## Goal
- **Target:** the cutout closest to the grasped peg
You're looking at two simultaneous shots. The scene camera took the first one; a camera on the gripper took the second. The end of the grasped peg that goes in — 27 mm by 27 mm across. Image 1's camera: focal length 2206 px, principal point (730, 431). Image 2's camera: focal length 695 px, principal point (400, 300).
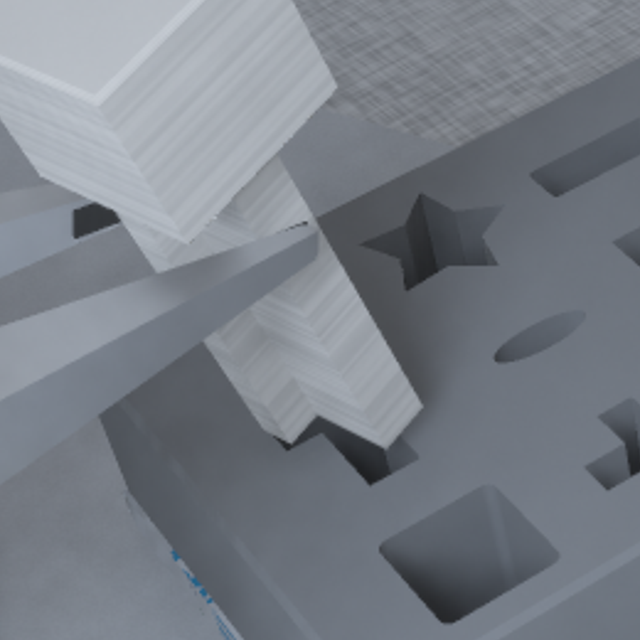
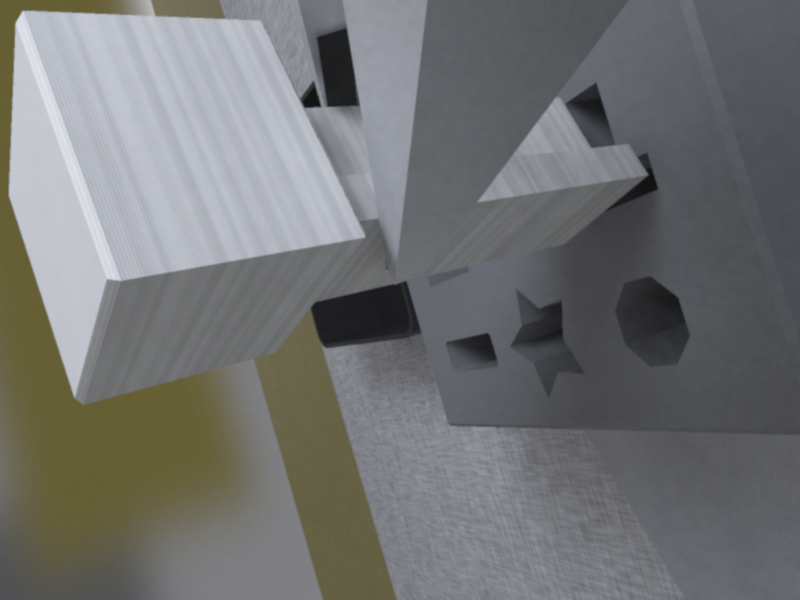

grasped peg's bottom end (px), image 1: (357, 406)
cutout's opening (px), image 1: (360, 433)
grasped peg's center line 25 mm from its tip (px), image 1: (307, 325)
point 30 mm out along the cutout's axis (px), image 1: (328, 321)
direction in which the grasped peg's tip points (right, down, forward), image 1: [0.24, 0.59, 0.77]
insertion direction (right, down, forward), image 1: [0.08, 0.70, 0.71]
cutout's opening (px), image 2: (597, 150)
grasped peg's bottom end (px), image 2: (575, 161)
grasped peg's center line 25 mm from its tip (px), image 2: (497, 171)
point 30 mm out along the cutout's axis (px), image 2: (487, 171)
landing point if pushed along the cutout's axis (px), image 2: (595, 157)
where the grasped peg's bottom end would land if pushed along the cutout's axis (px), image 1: (363, 427)
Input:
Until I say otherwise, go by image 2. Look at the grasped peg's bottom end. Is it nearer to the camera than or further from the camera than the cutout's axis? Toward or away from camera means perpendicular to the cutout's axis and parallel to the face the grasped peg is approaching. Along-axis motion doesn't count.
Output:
further
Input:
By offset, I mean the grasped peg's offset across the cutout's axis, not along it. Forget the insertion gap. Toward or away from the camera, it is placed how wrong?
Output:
Too far away from the camera
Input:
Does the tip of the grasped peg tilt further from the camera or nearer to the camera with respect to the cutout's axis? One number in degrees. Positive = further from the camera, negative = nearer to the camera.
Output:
11
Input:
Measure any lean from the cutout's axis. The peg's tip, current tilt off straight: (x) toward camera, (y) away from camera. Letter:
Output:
y
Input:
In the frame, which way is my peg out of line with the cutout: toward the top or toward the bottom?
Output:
bottom
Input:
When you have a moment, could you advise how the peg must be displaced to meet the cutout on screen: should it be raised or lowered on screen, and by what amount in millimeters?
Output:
Raised, 1.6 mm
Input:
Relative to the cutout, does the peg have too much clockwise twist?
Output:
No.
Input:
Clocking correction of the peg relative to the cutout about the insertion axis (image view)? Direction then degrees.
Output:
CW 16 deg
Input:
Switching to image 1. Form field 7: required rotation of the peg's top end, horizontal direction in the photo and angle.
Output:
Right, 11°
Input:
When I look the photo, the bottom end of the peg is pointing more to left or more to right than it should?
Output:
right
